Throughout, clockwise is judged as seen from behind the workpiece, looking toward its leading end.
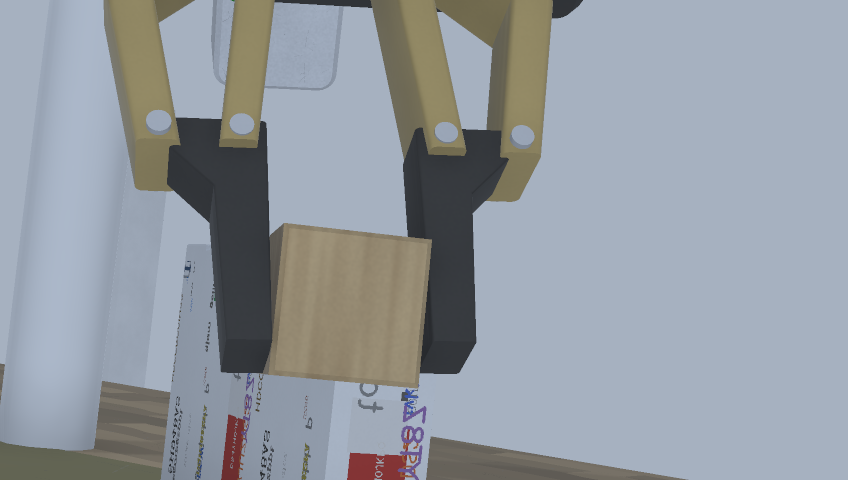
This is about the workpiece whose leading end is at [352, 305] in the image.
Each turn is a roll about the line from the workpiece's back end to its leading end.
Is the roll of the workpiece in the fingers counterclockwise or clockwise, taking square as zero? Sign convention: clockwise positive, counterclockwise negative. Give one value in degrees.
-5
